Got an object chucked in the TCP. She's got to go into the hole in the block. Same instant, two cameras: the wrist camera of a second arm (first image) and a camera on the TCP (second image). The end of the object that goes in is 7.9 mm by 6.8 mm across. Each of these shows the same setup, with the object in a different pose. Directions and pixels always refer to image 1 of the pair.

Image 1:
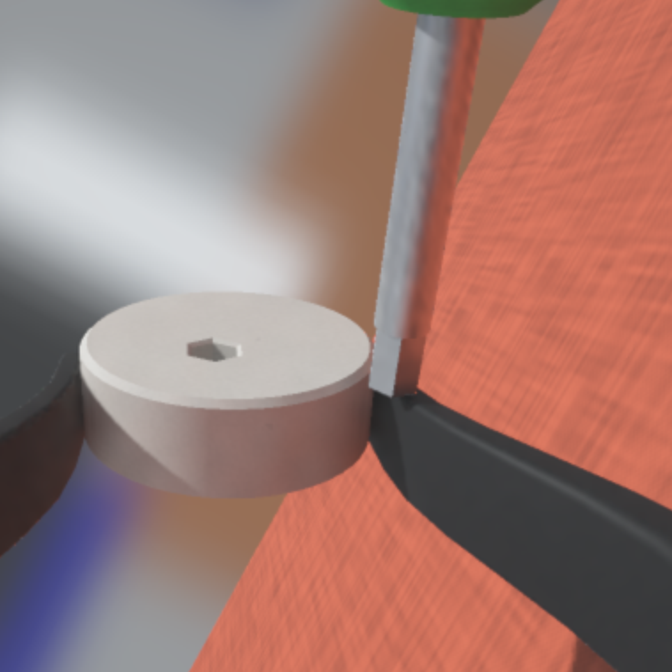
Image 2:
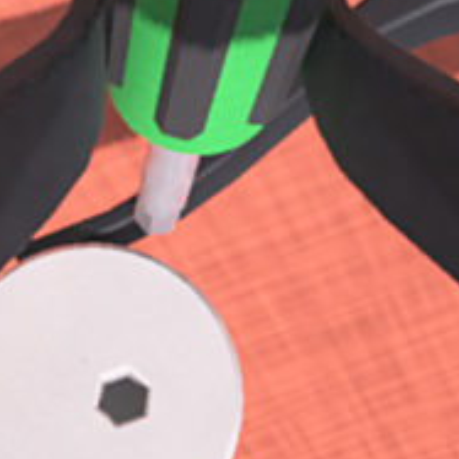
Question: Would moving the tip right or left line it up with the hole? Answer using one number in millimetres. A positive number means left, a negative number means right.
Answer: 27.5
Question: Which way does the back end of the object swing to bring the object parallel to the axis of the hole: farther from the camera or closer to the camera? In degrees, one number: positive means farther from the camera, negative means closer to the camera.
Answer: 6.1
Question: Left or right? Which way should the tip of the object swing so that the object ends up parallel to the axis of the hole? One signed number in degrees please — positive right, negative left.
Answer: 2.2
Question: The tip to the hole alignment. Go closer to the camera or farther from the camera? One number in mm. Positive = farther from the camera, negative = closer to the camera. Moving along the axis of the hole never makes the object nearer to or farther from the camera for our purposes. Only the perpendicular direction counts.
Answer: 11.6

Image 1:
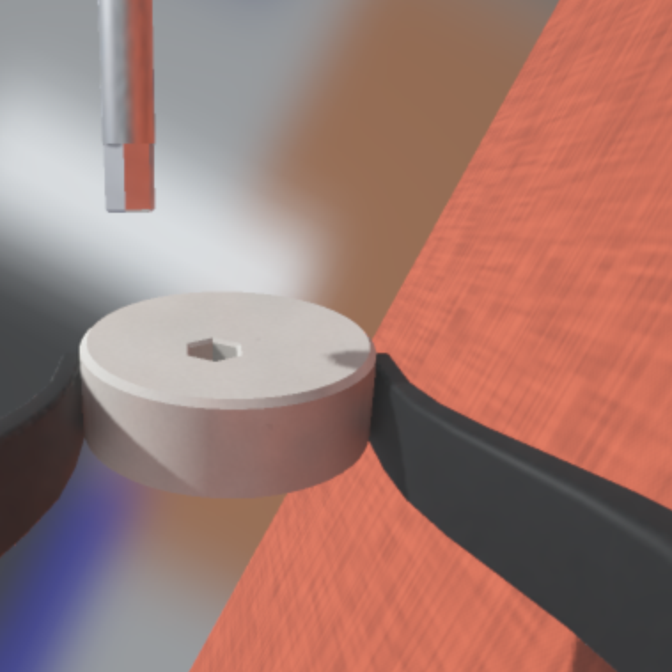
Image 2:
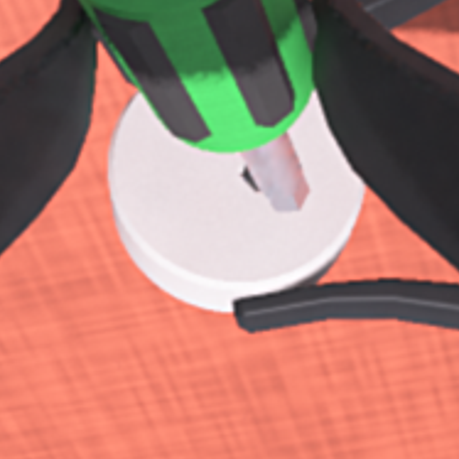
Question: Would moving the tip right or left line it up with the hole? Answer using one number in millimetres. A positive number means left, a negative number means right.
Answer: -12.9
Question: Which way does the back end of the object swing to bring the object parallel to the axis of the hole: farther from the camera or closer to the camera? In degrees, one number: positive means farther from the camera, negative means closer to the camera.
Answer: -12.6
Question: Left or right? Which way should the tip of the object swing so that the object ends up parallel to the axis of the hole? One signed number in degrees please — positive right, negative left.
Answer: -0.7

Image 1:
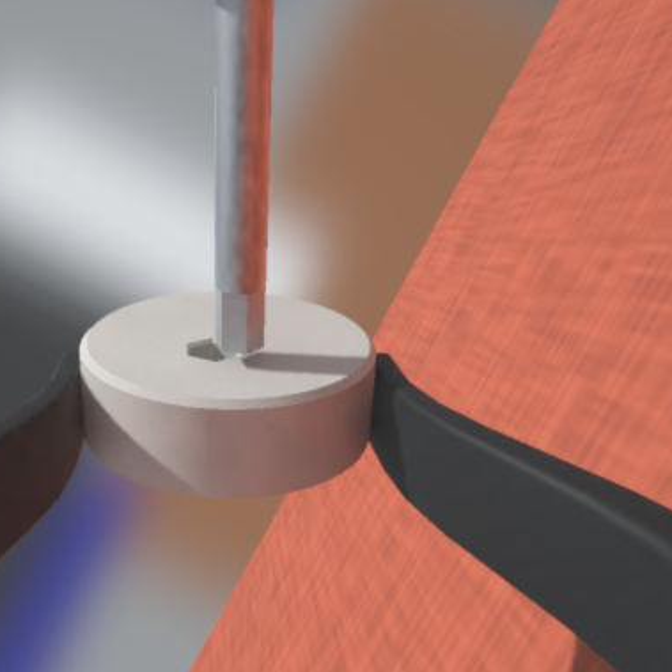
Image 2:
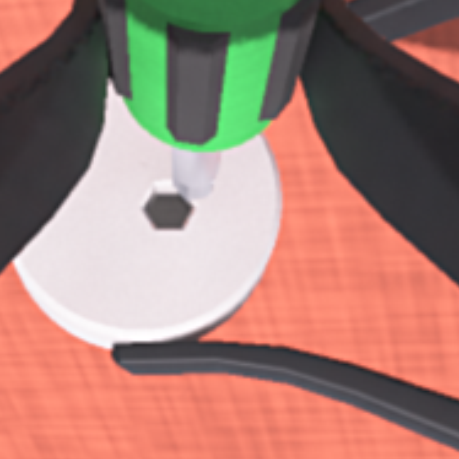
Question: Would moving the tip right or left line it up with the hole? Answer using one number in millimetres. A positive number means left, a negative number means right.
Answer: 4.0
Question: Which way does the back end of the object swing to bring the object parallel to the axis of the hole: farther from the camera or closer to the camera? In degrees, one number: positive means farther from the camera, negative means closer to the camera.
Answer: -0.3
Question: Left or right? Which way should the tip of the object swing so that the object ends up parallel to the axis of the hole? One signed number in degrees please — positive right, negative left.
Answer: -0.6
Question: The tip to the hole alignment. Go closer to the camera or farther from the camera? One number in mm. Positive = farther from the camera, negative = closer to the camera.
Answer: 4.2

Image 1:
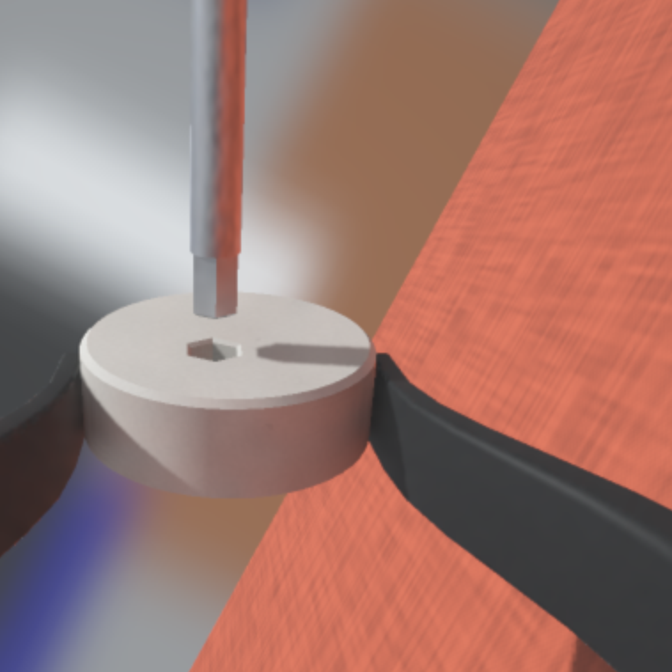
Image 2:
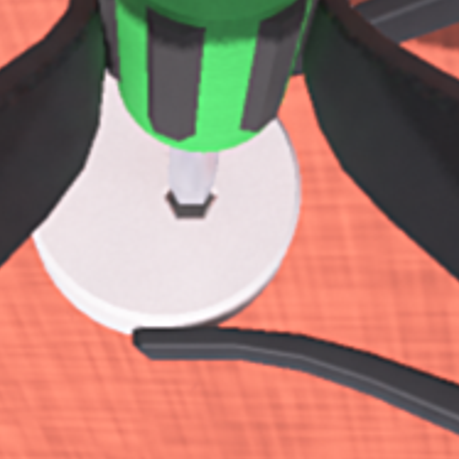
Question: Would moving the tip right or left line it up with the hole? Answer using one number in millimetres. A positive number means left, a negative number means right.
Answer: 0.0
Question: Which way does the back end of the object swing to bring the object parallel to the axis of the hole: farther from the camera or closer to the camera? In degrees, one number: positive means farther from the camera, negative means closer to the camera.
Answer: 0.0
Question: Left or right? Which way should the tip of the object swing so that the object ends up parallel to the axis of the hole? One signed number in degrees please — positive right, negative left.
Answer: 0.0
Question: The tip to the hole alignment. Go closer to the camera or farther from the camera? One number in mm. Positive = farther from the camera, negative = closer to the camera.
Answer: 0.0

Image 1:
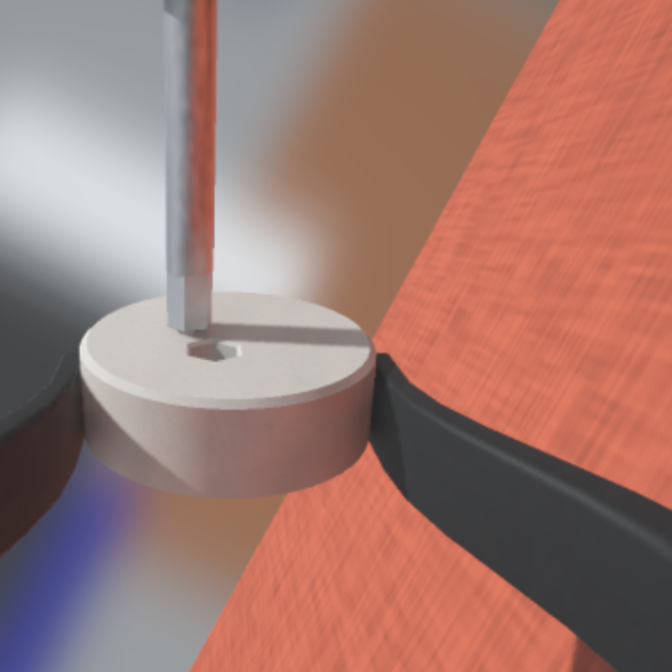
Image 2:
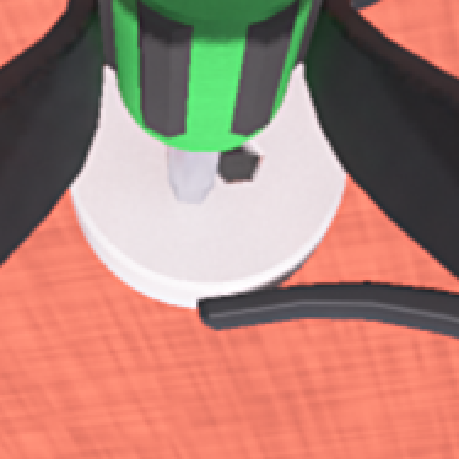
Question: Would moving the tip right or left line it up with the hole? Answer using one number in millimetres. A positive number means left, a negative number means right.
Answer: -4.1
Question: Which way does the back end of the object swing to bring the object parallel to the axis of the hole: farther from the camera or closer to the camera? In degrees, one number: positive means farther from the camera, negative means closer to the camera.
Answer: 0.0
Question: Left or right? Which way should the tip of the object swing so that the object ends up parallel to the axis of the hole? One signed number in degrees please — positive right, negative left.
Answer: 0.1
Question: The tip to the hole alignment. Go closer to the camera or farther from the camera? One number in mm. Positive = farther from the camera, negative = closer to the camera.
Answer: -8.4
